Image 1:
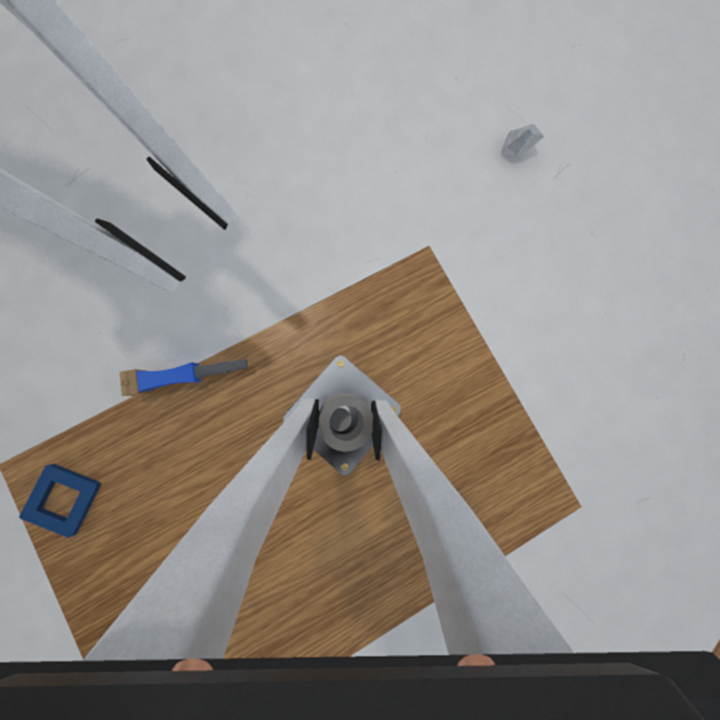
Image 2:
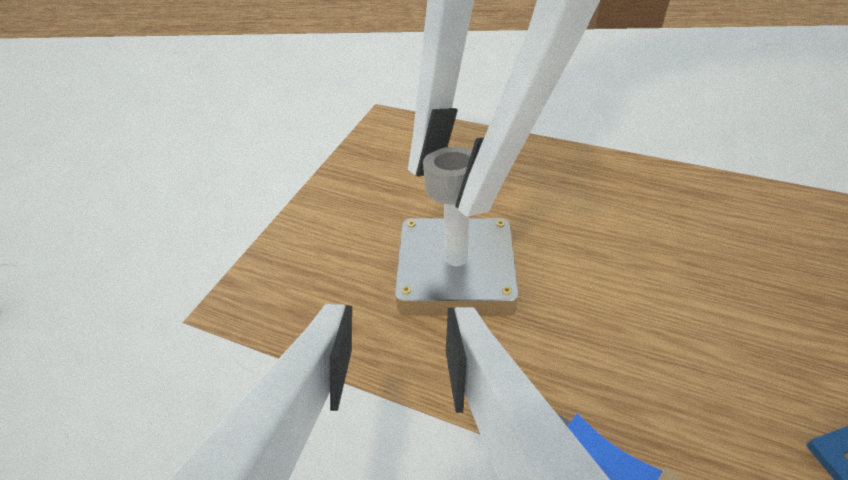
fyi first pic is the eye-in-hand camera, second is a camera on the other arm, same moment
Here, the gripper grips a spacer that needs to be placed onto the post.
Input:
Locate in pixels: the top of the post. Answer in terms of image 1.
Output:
(340, 419)
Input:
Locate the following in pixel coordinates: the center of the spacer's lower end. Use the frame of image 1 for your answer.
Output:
(343, 418)
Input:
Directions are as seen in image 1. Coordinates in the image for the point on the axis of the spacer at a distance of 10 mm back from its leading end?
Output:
(345, 421)
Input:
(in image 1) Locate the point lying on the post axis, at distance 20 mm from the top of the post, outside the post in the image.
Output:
(339, 423)
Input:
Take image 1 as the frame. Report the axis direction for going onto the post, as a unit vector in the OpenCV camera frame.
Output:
[-0.05, 0.11, 0.99]
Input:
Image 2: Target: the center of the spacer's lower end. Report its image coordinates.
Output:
(453, 188)
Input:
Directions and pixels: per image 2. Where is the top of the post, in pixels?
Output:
(456, 193)
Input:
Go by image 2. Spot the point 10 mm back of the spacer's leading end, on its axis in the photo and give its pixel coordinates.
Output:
(452, 169)
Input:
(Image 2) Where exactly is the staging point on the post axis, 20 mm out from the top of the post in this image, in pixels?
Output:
(456, 157)
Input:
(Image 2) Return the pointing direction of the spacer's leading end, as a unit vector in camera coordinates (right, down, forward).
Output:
[0.07, 0.79, 0.61]
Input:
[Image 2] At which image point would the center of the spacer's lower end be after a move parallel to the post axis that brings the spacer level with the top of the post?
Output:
(453, 192)
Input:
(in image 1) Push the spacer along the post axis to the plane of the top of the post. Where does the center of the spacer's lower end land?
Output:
(343, 418)
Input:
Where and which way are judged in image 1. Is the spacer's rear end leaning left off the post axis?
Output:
no
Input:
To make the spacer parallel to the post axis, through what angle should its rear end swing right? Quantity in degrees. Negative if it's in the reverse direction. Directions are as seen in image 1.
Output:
-7.1
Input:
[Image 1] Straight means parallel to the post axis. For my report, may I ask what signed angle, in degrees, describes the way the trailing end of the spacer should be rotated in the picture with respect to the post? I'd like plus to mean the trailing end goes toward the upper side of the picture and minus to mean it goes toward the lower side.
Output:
+3.5°
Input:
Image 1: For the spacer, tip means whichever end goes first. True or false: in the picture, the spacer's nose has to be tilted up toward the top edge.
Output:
False
